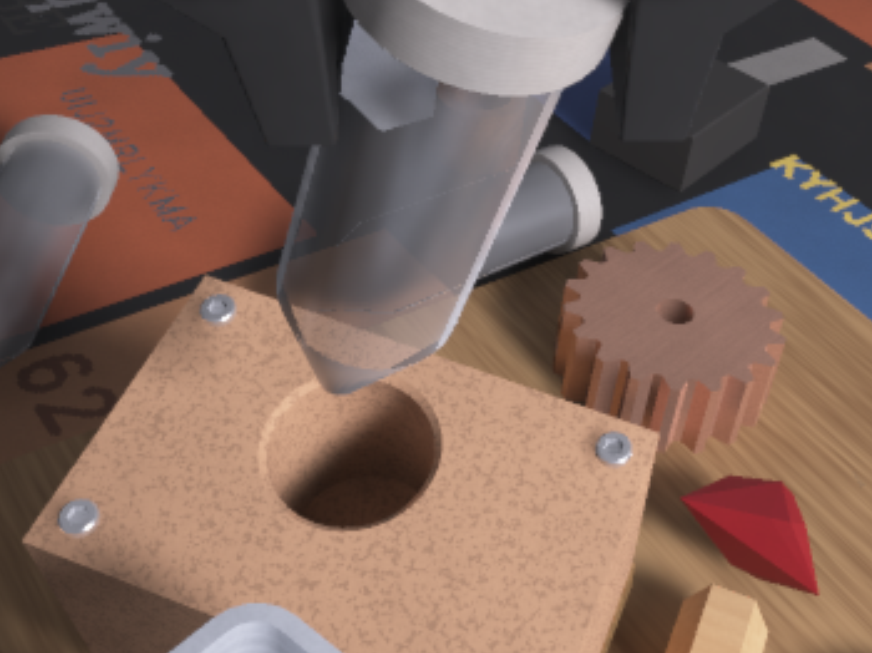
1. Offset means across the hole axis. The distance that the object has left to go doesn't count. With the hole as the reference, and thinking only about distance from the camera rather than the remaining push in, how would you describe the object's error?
Closer to the camera than the target
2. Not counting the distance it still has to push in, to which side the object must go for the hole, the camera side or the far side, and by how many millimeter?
To the far side, 5.9 mm.
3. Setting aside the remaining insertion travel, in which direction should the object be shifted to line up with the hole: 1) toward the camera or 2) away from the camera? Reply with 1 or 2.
2
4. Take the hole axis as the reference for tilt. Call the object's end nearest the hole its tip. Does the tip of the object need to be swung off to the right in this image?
Yes.
